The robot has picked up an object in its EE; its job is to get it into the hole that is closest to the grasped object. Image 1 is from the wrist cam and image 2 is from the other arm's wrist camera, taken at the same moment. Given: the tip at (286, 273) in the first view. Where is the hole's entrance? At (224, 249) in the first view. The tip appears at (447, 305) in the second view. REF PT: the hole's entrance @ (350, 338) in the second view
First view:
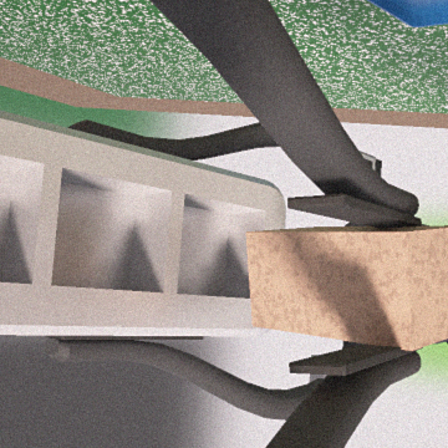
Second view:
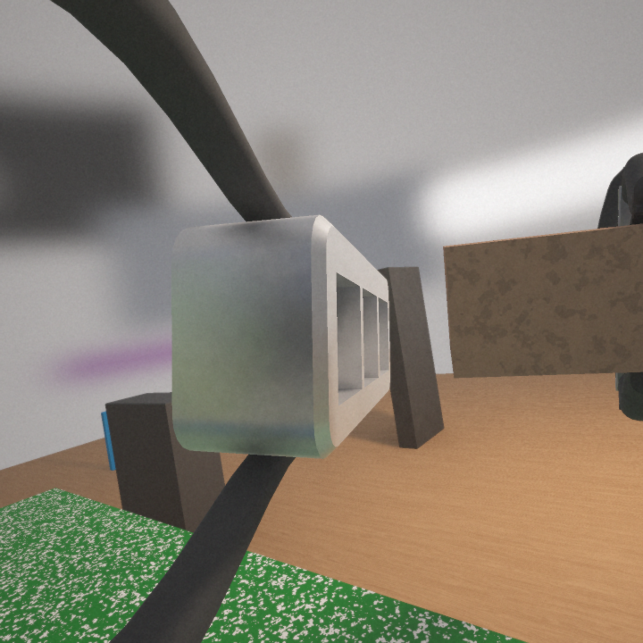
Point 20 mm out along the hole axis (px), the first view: (269, 247)
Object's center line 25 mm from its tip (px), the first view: (355, 278)
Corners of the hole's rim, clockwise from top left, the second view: (336, 272), (360, 286), (362, 389), (338, 406)
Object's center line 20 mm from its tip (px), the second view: (555, 296)
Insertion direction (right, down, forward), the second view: [-0.96, 0.02, 0.27]
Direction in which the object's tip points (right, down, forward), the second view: [-0.96, 0.07, 0.27]
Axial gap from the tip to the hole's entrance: 2.1 cm
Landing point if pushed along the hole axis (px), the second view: (345, 308)
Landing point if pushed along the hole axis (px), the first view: (237, 274)
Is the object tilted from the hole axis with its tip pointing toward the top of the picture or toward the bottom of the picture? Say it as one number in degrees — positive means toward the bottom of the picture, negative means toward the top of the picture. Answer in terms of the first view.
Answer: -3
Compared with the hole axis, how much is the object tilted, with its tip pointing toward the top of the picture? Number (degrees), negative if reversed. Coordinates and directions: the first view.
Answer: 3
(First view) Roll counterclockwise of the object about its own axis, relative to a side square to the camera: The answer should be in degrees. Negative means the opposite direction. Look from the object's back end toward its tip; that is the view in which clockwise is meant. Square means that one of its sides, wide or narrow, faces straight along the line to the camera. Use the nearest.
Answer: 10
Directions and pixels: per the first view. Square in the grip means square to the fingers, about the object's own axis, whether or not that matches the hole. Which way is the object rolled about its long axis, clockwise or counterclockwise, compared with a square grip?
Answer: Counterclockwise
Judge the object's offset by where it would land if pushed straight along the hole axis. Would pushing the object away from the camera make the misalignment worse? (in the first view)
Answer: Yes
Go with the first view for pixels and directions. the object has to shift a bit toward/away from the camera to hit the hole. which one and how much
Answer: toward, 4 mm
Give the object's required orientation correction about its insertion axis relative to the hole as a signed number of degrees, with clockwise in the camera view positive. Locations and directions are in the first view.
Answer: 12°
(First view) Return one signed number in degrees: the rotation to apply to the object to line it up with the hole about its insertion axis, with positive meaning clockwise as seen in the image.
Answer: 12
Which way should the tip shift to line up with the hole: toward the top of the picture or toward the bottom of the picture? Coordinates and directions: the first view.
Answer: Up
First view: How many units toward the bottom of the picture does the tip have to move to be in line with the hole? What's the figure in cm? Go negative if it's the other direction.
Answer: -0.7
